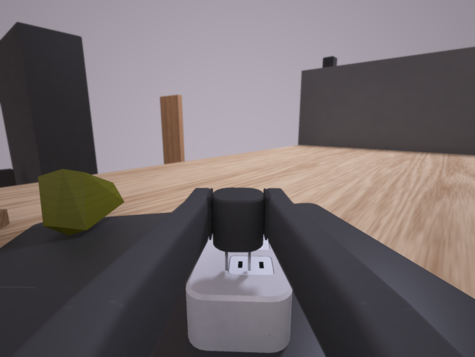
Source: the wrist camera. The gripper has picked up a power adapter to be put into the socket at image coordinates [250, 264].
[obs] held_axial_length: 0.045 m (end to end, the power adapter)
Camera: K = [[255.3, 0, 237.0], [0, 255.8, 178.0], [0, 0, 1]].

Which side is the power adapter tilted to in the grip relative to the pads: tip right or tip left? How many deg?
0°
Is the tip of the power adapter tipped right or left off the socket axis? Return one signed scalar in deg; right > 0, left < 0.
0
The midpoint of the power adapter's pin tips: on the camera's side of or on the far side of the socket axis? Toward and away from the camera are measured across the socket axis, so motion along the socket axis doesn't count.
camera's side
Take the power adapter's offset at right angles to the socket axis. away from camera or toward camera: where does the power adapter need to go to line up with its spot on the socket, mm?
away from camera, 7.7 mm
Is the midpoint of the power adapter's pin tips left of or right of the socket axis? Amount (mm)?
left, 7.5 mm
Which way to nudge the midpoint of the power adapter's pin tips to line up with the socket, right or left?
right
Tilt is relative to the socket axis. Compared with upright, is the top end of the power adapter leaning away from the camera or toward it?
toward
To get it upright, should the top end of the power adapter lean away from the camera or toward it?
away
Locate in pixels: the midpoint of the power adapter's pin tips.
[237, 267]
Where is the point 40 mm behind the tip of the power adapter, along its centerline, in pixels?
[238, 201]
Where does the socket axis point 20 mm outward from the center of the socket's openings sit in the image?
[251, 233]
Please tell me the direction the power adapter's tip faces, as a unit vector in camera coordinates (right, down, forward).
[0.00, 0.96, 0.27]
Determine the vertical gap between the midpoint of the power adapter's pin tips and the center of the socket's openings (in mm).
2.6 mm
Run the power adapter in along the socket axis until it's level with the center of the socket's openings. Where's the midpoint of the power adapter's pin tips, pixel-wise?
[237, 271]
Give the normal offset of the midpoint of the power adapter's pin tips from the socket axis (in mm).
10.8 mm
